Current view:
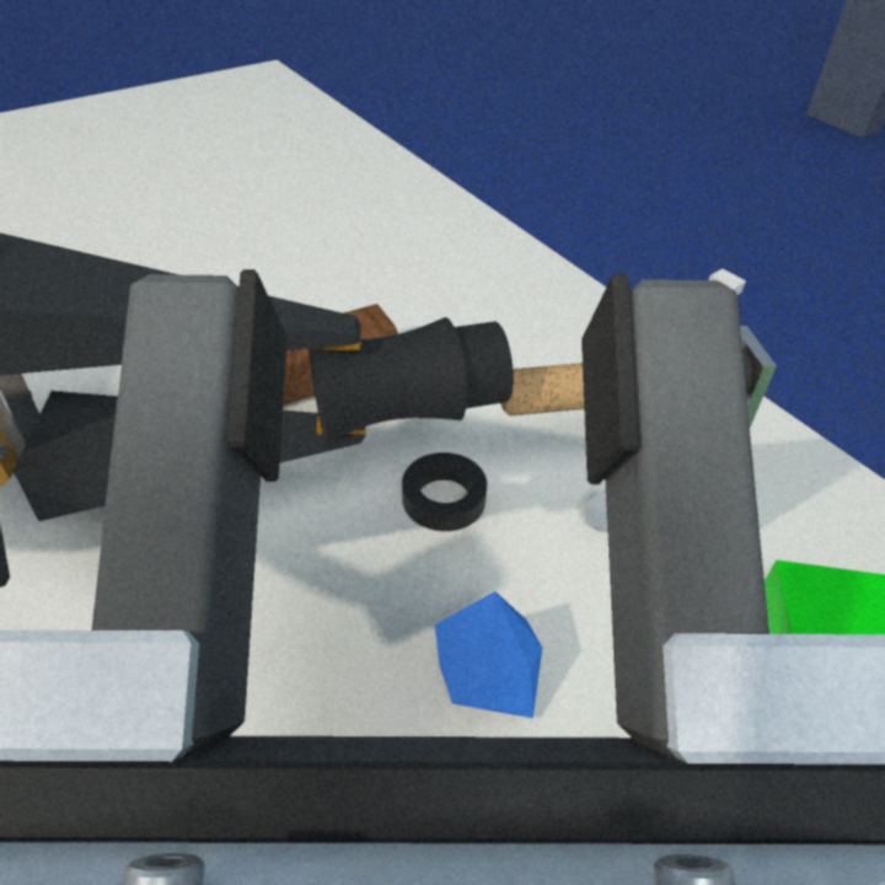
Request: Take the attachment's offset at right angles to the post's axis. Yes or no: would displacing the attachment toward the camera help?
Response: No

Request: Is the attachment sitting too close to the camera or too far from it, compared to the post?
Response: Too close

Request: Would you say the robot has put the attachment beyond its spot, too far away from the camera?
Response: No

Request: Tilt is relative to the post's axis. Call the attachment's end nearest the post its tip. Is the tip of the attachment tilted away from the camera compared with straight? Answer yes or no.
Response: yes

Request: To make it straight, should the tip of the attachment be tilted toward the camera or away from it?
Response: The tip should be tilted 4° toward the camera.

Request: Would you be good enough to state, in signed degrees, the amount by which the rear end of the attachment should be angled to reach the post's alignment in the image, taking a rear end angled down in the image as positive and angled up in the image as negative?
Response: -4°

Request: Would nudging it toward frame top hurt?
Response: Yes

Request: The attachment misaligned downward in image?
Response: No

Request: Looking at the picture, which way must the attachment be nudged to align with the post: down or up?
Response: Down
